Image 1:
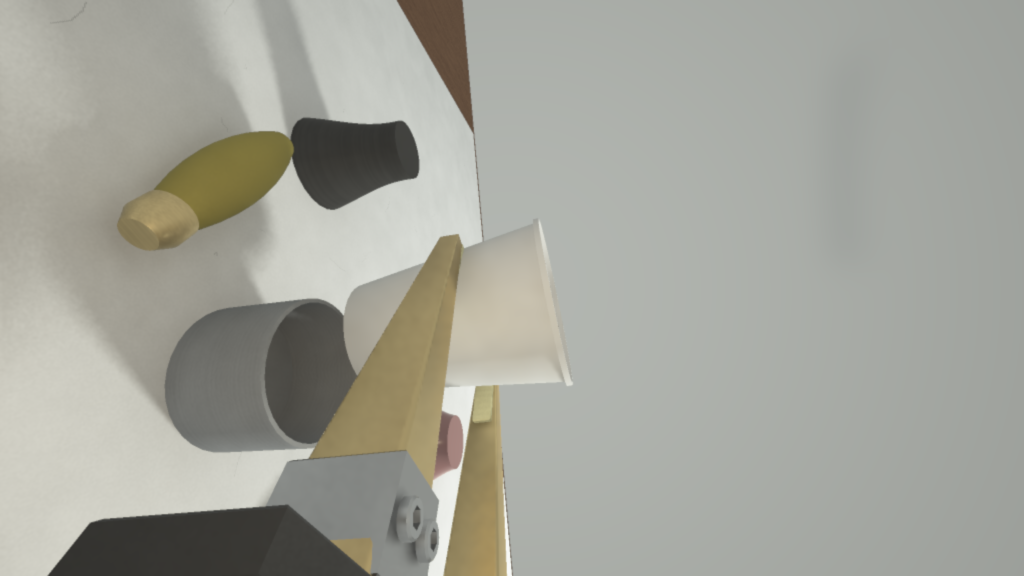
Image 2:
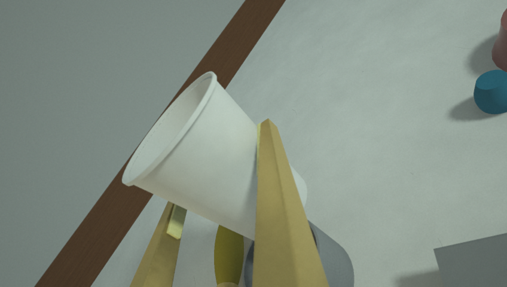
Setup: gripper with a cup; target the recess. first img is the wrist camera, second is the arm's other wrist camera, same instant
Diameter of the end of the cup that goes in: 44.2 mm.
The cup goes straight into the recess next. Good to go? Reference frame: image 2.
Not yet. Swing the cup's rear end 6 deg toward the viewer, pivoting on its tip. Shift the cup 22.4 mm toward the bottom of the picture and 12.9 mm toward the viewer. Then guide it straight in.

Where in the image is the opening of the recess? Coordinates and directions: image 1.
(318,370)

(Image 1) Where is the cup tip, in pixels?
(374,336)

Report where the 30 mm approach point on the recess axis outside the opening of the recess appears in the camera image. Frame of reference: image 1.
(396,364)

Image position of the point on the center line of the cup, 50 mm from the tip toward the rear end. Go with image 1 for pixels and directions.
(490,313)

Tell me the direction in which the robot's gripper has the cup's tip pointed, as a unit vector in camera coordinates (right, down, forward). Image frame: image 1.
[-0.97, 0.20, 0.13]

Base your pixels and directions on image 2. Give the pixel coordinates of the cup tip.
(276,206)

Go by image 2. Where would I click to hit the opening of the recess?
(277,258)

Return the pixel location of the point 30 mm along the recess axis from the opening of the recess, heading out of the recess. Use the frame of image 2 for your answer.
(239,234)

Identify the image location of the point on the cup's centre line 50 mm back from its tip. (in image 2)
(209,156)

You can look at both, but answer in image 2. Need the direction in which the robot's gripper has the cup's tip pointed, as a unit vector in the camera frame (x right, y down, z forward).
[0.70, 0.59, 0.40]

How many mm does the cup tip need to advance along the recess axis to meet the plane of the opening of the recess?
9.1 mm

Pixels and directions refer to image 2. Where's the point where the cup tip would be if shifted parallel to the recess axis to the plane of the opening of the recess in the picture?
(286,214)

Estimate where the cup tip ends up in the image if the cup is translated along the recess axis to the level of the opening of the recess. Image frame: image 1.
(354,338)

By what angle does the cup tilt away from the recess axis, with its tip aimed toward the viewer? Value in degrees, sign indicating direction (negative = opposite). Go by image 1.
+1

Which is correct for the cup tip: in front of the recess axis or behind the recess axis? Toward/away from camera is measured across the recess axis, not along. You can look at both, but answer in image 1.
Behind
